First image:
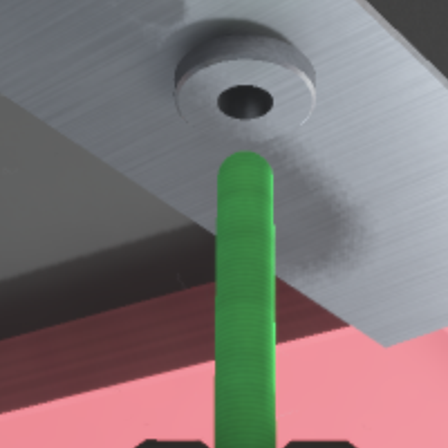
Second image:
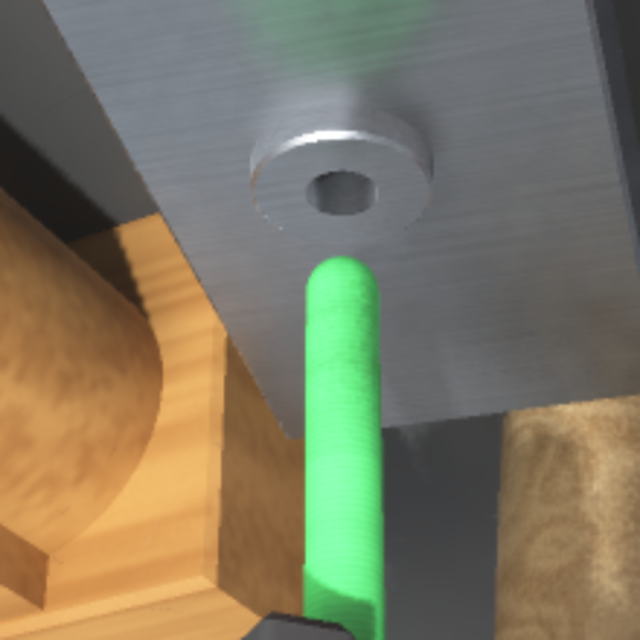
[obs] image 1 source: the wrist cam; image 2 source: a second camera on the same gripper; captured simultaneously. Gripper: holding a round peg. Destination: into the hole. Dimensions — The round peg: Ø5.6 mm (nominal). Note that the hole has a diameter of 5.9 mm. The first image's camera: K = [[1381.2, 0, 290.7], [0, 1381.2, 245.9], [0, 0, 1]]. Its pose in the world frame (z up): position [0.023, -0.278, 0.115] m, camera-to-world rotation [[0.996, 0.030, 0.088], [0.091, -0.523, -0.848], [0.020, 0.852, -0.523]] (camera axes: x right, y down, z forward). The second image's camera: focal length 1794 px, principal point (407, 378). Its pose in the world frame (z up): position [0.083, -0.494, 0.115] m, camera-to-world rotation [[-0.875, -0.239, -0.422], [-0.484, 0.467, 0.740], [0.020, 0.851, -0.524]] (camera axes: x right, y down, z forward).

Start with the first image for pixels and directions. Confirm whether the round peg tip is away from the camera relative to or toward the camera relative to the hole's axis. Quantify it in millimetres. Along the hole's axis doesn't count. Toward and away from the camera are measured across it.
0.0 mm
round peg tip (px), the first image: (245, 156)
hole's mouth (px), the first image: (245, 102)
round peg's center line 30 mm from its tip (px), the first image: (244, 429)
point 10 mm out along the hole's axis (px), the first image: (245, 182)
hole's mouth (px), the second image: (342, 193)
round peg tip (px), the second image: (342, 263)
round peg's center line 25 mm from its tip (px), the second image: (344, 552)
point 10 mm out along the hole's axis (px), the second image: (342, 297)
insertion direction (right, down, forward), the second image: [-0.02, -0.85, 0.52]
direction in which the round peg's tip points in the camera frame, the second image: [-0.02, -0.85, 0.52]
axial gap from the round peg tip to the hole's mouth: 6.8 mm
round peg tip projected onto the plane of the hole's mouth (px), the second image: (342, 193)
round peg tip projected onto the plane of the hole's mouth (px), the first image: (245, 102)
